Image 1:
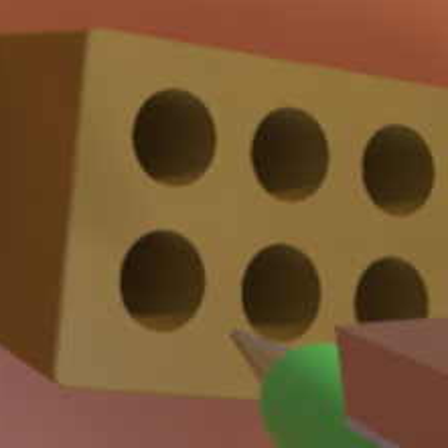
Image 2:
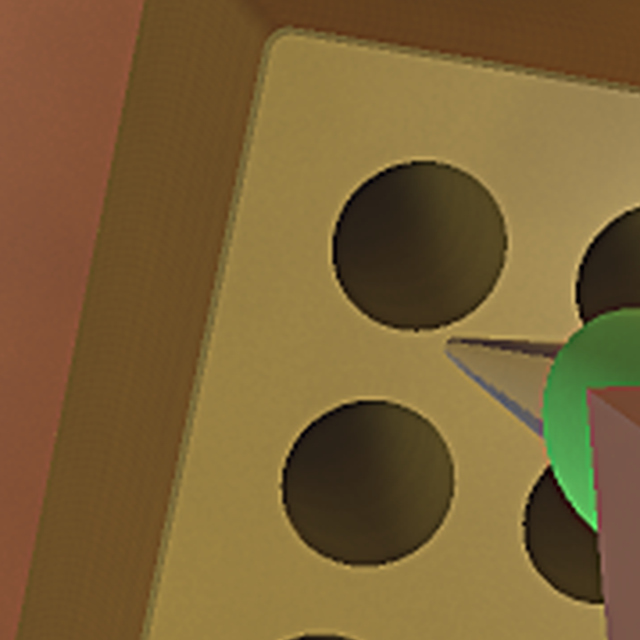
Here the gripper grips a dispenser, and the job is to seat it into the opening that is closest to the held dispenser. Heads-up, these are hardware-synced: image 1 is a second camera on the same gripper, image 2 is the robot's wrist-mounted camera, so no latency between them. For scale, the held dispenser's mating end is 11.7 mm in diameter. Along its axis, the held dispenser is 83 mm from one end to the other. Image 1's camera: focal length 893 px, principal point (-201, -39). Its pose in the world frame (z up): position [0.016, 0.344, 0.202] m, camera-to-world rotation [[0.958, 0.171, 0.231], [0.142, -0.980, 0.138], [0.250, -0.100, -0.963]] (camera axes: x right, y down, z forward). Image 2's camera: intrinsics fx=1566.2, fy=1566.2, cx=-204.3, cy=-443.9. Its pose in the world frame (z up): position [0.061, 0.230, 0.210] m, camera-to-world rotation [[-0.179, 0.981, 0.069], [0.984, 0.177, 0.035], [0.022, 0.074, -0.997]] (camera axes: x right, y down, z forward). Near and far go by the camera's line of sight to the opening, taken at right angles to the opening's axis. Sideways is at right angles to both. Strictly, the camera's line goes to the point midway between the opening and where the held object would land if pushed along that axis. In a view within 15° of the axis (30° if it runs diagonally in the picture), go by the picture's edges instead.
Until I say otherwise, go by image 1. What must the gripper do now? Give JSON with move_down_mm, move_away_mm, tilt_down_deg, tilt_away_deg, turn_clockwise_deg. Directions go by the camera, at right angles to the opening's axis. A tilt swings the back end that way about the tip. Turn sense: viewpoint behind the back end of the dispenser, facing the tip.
{"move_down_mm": -4.2, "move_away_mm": -1.9, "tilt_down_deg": -7, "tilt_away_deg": 20, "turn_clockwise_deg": 0}
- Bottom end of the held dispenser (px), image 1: (237, 335)
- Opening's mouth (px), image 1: (162, 280)
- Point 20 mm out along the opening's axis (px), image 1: (236, 308)
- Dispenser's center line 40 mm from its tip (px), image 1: (348, 427)
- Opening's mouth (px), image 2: (419, 246)
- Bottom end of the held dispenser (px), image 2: (456, 350)
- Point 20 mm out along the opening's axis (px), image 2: (505, 351)
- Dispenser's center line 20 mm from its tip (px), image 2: (561, 393)
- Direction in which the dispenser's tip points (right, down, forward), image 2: [-0.05, 0.30, 0.95]
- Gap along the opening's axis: 19.6 mm
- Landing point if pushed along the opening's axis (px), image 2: (377, 247)
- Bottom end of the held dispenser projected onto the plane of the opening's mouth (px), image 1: (164, 305)
